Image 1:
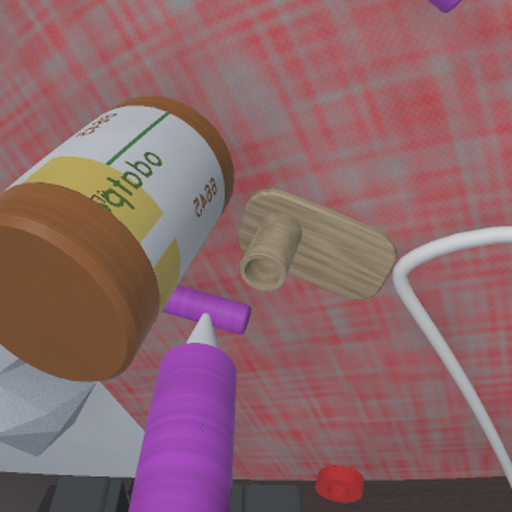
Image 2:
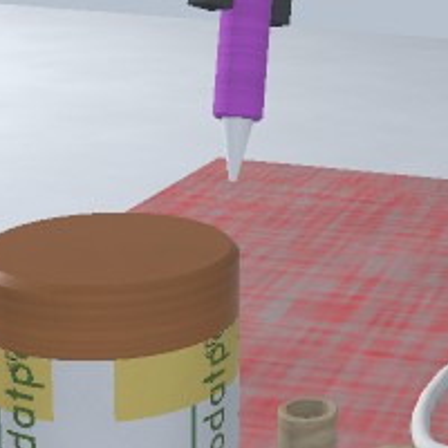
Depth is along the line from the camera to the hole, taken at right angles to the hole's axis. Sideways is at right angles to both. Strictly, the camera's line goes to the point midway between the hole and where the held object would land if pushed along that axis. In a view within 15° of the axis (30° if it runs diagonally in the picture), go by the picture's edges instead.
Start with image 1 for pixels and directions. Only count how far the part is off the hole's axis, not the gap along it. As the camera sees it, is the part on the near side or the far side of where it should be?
the near side

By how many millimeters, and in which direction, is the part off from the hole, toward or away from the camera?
32.8 mm toward the camera

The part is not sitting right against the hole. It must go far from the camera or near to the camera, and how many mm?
Far from the camera, by 32.8 mm.

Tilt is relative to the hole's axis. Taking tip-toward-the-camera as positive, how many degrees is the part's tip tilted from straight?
-15.3 degrees

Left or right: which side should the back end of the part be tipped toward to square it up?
Left

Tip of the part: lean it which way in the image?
Right

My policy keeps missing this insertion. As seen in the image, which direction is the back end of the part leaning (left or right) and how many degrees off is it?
Right, 11.0 degrees
